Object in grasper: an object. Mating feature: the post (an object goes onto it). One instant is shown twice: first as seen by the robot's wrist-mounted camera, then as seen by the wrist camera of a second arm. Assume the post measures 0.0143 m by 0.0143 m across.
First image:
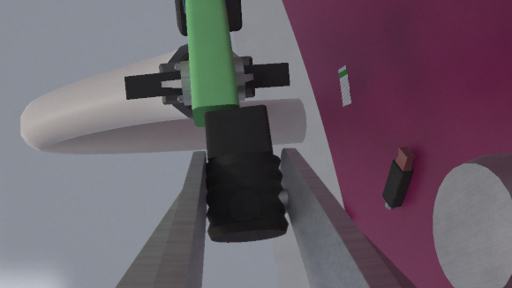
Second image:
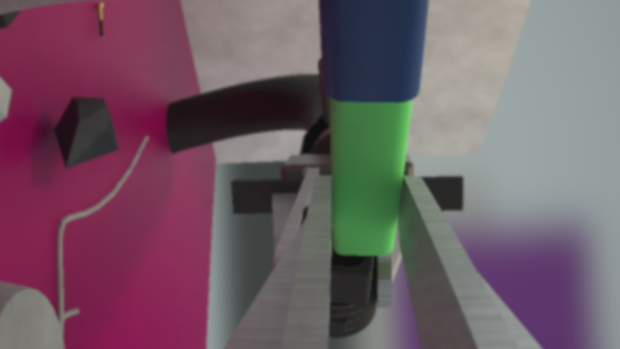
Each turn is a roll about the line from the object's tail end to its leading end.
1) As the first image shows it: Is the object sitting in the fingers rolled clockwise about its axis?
no
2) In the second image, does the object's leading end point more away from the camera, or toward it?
toward
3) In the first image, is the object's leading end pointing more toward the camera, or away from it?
away
